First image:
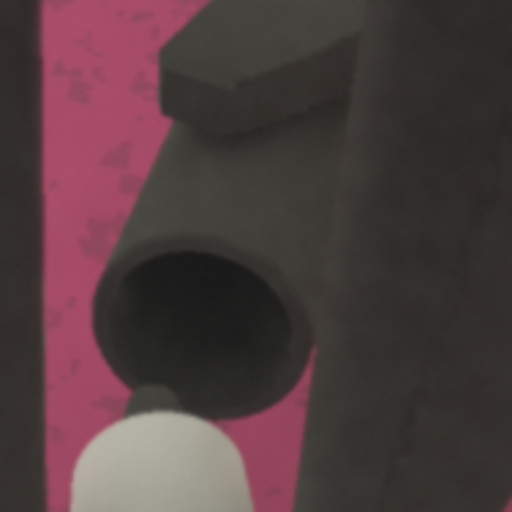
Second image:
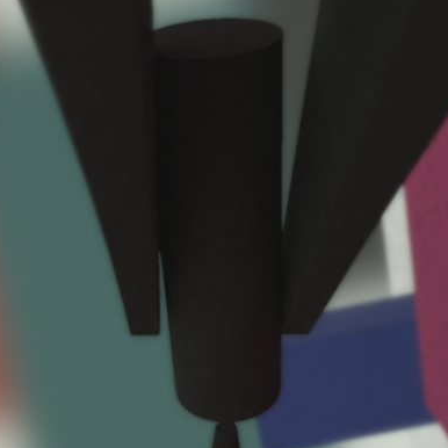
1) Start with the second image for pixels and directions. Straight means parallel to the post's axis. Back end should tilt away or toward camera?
away
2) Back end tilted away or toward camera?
toward
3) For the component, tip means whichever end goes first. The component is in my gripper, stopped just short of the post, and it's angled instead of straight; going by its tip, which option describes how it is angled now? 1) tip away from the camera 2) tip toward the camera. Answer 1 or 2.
1
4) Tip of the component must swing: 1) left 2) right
1
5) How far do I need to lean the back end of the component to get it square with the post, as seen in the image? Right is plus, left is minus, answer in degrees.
3°
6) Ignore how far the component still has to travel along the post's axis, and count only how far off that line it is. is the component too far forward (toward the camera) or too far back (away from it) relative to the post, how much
too far forward, 3.8 mm
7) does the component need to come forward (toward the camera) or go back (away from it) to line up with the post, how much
back, 3.8 mm
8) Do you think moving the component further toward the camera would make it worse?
Yes
